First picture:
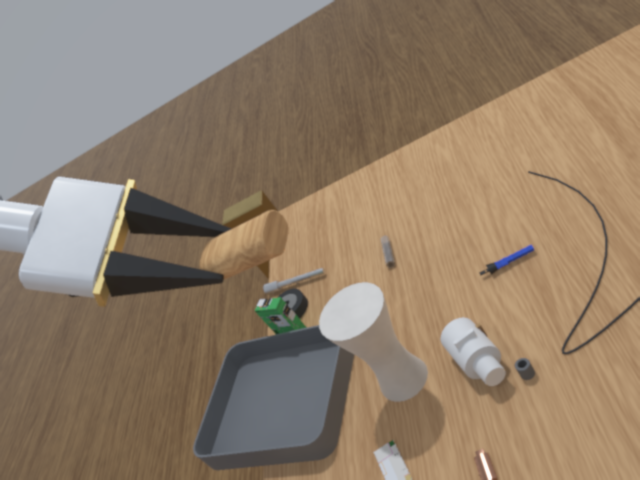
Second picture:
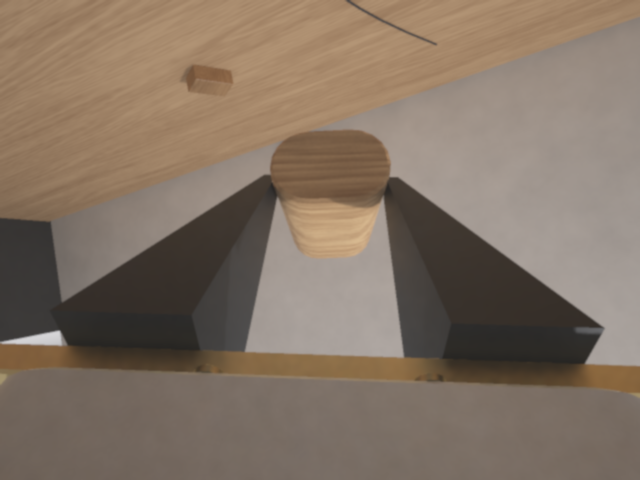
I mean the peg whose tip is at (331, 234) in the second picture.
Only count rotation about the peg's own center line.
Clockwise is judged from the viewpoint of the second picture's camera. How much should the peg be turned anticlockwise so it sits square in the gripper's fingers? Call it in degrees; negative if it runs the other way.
-4

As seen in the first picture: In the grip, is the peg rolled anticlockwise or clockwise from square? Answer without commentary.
Clockwise

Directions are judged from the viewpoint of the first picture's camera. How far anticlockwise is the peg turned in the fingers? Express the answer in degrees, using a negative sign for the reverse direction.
-4

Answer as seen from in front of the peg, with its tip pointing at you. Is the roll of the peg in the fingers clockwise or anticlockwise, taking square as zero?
Clockwise

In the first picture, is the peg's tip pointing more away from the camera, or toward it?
Toward
